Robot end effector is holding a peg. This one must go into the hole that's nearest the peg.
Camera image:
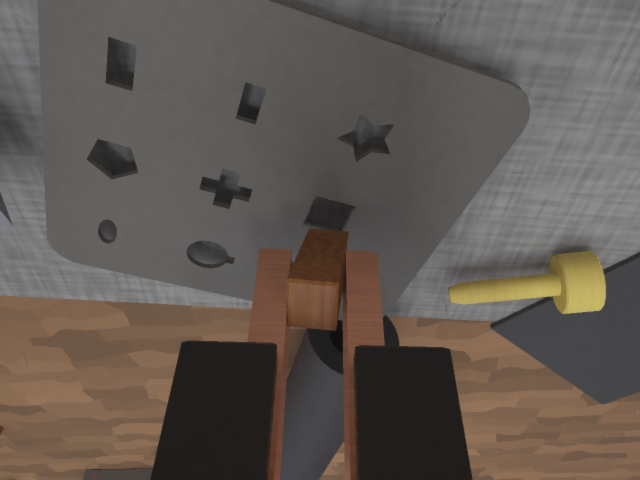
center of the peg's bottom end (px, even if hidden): (328, 248)
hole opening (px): (329, 216)
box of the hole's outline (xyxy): [303, 197, 355, 234]
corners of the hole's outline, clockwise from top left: (316, 197), (355, 207), (340, 234), (303, 224)
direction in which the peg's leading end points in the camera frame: [0.10, -0.29, 0.95]
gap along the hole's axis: 8.9 mm
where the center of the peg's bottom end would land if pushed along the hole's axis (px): (328, 224)
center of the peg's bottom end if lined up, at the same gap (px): (328, 240)

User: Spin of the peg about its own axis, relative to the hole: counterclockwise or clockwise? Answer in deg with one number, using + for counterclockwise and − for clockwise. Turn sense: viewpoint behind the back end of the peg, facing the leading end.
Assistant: 18

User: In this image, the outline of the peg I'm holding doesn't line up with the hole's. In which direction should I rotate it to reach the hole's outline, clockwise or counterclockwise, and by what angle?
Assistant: Clockwise, 18°.

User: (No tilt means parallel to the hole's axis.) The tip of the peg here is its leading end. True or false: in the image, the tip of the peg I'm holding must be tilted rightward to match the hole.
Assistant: False

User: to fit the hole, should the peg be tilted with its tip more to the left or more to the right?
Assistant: left

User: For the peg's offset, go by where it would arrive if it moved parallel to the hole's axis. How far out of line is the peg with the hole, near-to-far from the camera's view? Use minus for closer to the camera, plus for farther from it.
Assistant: +3.1 mm

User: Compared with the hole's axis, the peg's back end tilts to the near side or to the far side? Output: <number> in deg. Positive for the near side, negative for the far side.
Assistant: 29
